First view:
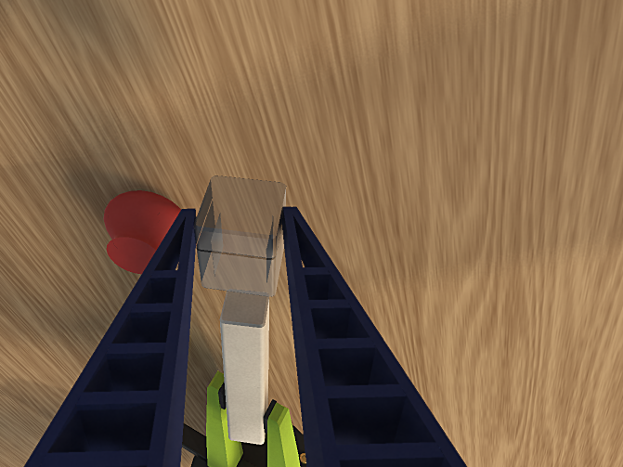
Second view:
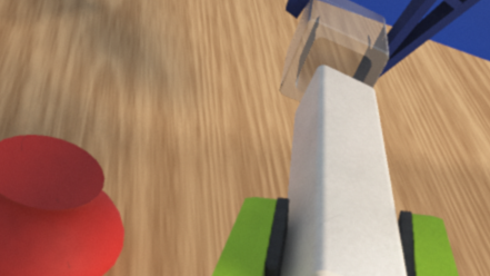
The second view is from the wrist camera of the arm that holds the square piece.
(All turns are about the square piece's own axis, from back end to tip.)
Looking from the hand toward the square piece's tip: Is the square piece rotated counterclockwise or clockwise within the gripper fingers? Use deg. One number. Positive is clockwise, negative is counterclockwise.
21
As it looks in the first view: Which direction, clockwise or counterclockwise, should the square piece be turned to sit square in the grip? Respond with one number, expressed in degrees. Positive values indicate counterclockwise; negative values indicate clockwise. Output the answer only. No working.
-21
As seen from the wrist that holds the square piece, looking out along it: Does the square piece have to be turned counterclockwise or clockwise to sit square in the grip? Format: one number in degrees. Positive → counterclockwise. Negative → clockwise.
21
